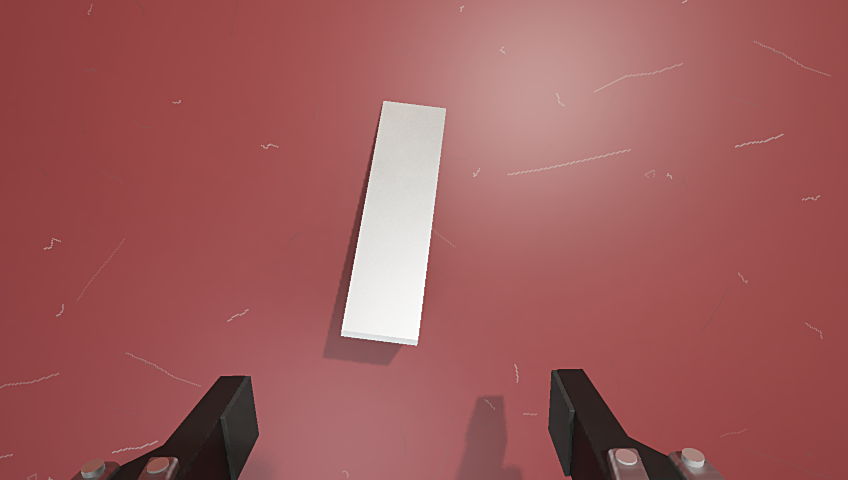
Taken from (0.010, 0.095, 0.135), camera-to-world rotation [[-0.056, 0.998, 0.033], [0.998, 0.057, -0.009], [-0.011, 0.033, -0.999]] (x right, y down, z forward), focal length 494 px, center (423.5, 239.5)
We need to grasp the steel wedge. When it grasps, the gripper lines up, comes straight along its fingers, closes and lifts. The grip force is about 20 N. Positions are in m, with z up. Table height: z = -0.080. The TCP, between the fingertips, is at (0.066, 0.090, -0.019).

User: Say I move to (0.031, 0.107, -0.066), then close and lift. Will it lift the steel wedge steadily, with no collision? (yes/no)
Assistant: yes
